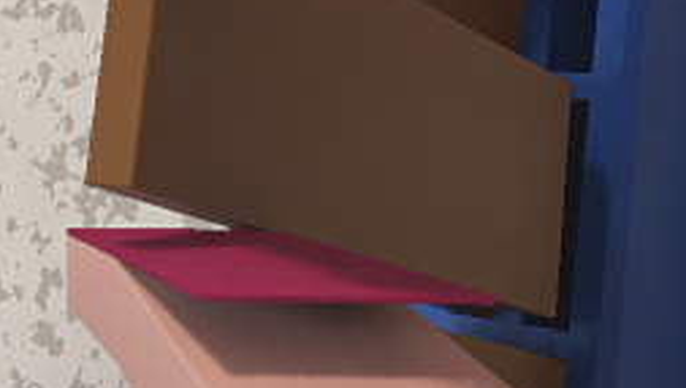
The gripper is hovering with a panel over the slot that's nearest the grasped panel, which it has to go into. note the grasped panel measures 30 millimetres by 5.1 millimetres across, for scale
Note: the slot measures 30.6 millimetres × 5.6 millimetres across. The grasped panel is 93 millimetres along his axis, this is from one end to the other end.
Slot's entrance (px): [555, 211]
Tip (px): [542, 198]
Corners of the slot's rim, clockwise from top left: [542, 97], [589, 99], [568, 332], [521, 324]
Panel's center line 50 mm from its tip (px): [354, 119]
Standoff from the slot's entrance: 6.8 mm
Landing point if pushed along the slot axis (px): [563, 207]
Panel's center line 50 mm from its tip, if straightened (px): [354, 119]

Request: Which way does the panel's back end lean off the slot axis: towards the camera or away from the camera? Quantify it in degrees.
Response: 0°

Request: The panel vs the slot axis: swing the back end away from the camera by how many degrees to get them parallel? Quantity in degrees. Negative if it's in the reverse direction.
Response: 0

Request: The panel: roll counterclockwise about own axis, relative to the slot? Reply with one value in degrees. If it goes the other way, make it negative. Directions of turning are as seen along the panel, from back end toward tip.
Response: 1

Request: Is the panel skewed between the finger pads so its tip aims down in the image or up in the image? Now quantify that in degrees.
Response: Down, 13°
